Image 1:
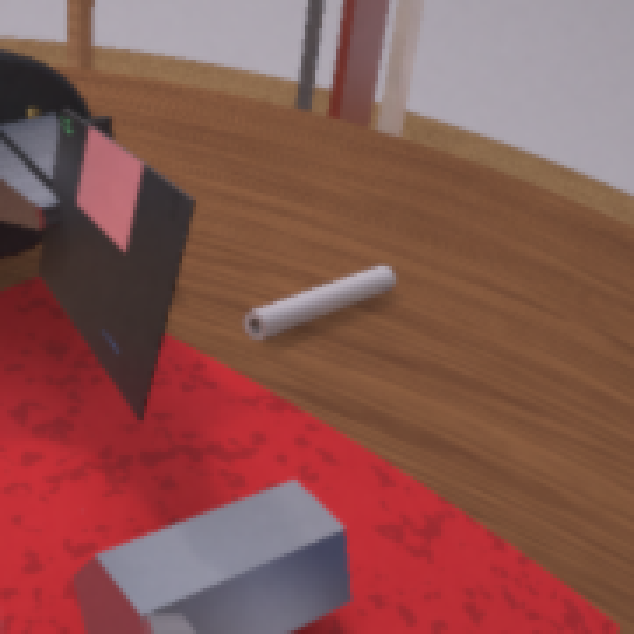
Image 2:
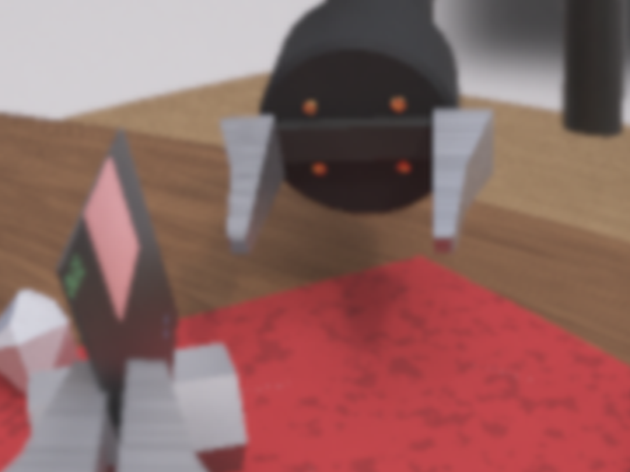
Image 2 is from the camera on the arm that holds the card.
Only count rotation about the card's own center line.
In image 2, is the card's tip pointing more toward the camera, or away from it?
away
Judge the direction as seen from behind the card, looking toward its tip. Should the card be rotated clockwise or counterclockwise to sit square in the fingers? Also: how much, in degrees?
clockwise, 16.6°
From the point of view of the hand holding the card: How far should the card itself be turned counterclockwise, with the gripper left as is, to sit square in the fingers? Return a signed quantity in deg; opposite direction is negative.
-16.6
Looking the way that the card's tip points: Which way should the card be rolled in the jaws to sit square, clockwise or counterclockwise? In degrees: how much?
clockwise, 16.6°
